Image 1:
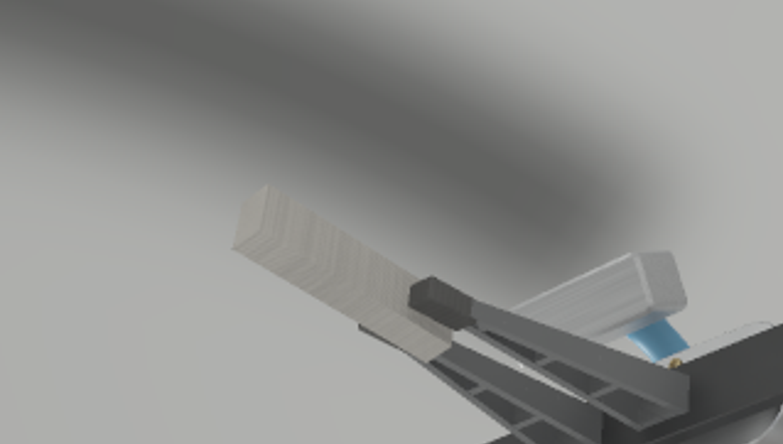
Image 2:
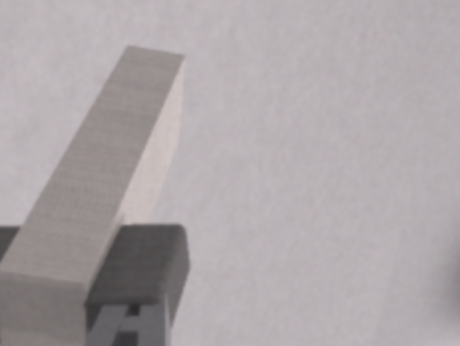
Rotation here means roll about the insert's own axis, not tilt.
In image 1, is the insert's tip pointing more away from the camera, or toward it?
Toward
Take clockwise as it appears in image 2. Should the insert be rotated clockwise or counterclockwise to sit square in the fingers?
Counterclockwise
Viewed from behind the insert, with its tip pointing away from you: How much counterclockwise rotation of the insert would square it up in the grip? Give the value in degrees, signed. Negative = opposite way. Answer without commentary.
11
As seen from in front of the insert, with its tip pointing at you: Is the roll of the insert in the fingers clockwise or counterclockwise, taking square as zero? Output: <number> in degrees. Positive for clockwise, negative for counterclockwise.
-11
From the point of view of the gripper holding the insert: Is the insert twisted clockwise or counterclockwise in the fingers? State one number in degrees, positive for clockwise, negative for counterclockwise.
11
